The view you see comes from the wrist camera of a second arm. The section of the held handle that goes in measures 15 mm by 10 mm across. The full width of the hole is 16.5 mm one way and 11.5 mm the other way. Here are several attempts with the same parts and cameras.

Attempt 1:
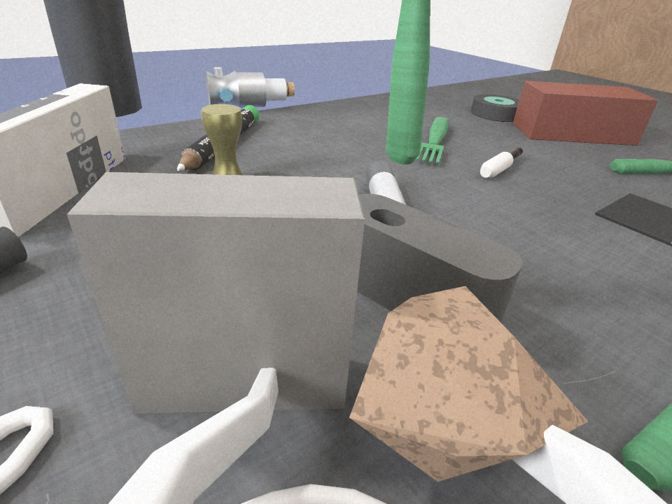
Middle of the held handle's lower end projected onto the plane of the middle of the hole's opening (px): (394, 213)

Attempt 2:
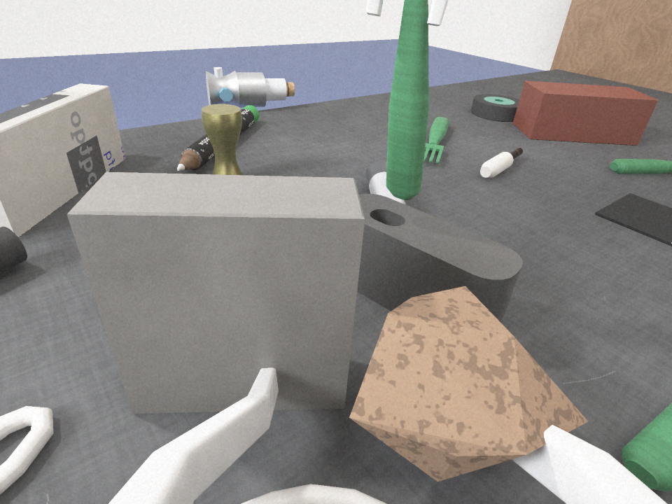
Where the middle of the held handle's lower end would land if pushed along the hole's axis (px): (398, 220)

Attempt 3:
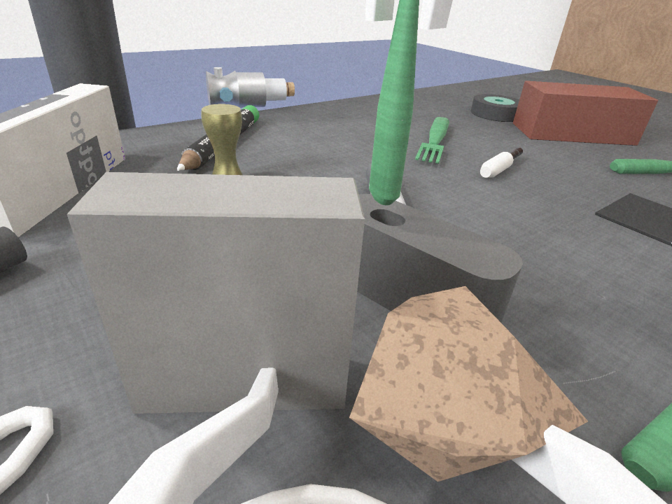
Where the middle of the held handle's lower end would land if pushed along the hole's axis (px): (380, 220)
